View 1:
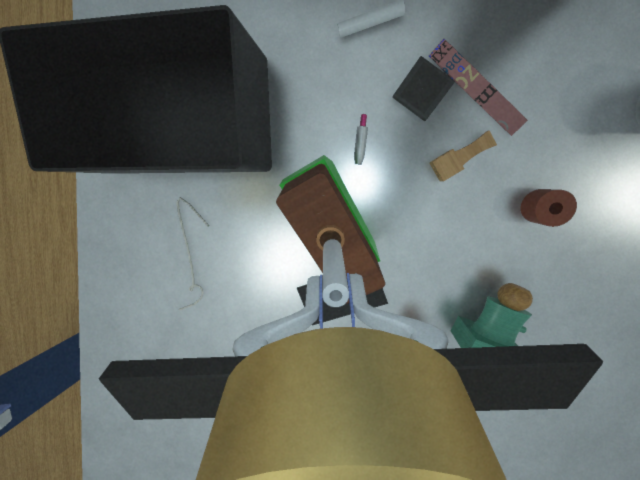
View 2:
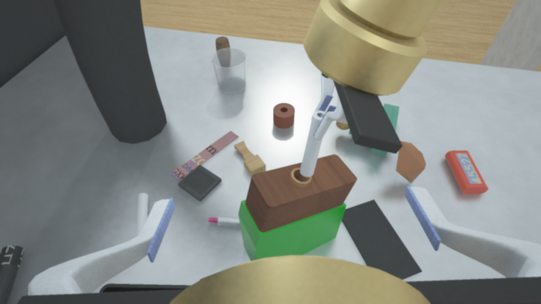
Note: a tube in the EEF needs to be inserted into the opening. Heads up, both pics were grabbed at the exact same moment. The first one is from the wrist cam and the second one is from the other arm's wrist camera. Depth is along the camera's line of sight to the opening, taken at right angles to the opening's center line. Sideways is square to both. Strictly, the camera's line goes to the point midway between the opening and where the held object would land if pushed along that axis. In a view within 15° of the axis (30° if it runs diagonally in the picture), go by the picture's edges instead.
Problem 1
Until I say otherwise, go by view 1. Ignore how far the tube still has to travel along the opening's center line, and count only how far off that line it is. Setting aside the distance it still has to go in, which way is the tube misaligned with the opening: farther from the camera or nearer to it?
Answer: Farther
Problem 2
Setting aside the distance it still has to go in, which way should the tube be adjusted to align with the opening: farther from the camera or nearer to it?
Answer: Nearer
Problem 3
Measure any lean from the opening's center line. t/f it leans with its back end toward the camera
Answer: true
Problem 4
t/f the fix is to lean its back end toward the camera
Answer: false
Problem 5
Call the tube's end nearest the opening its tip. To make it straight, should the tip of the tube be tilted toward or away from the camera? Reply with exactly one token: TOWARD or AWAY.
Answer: TOWARD
